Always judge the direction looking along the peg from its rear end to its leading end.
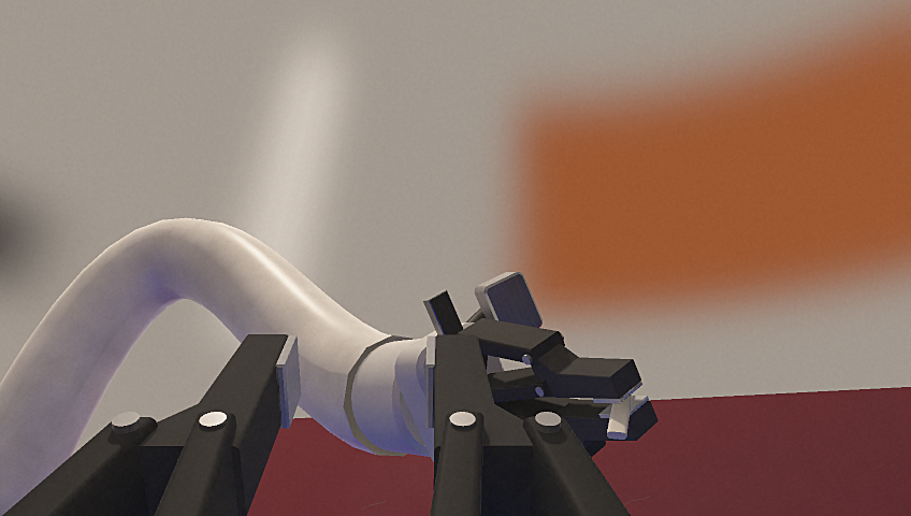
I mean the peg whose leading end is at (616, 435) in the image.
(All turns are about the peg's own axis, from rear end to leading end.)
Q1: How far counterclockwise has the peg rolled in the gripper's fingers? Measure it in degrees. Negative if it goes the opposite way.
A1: +22
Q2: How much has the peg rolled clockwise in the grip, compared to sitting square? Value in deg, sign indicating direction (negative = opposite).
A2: -22
